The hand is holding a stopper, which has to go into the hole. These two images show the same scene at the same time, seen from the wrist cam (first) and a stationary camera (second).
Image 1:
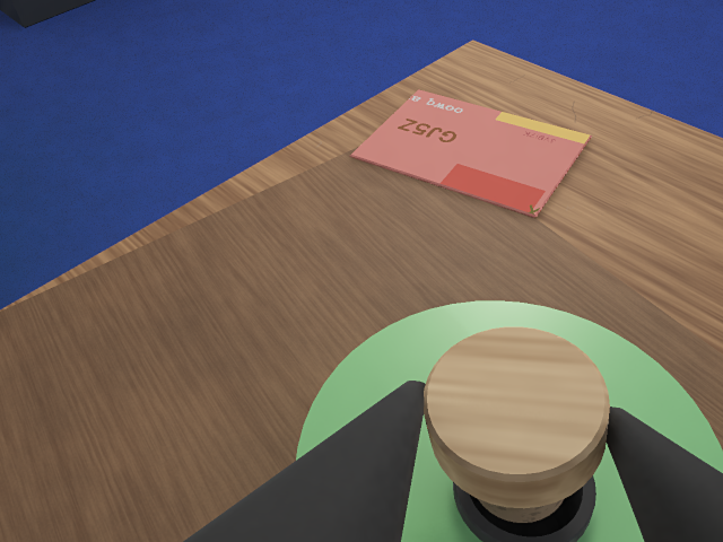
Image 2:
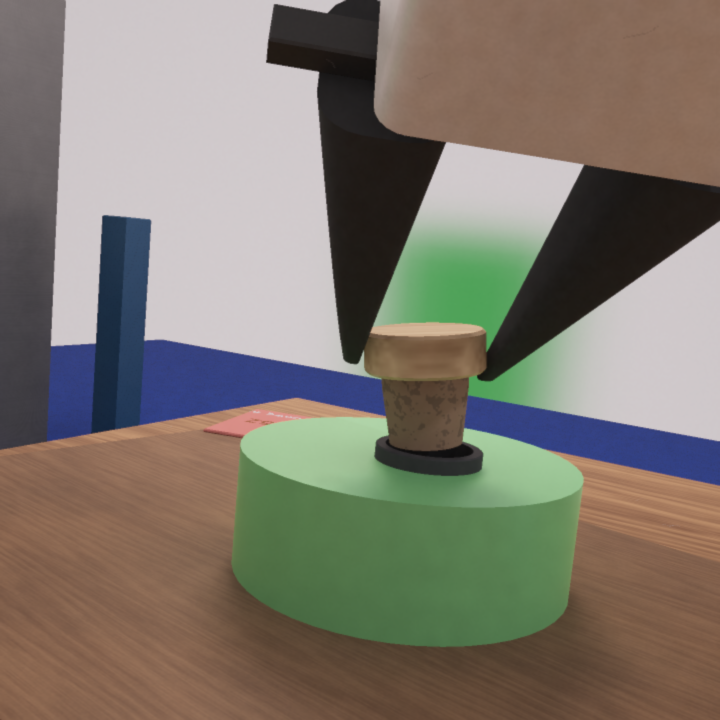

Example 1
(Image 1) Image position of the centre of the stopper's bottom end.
[518, 476]

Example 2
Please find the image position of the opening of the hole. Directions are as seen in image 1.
[523, 480]

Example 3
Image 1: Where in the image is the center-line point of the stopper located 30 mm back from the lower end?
[513, 407]

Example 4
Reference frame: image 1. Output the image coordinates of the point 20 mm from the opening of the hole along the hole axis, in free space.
[532, 436]

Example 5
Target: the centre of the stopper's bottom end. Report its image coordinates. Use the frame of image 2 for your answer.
[425, 441]

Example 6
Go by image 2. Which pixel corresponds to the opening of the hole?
[429, 446]

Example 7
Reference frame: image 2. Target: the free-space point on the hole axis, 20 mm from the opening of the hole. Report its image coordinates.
[436, 382]

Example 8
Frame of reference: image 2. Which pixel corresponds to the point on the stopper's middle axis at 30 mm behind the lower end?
[424, 344]

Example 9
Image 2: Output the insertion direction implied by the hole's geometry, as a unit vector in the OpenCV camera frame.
[-0.09, 0.99, 0.13]

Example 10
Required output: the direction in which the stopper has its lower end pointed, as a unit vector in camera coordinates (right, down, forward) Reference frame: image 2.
[0.03, 0.99, 0.15]

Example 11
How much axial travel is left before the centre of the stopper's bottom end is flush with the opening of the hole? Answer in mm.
1 mm

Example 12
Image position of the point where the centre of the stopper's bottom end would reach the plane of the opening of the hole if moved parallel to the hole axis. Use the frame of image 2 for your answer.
[425, 446]

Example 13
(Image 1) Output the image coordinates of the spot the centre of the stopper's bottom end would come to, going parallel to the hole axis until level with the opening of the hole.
[518, 479]

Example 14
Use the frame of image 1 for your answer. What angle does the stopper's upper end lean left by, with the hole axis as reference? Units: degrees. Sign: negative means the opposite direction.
+7

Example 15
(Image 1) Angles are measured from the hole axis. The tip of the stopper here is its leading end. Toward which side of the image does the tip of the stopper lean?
Right

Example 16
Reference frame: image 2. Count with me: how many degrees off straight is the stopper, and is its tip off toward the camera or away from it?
2 degrees, away from the camera.

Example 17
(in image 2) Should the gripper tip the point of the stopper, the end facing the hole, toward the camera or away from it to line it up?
Toward the camera
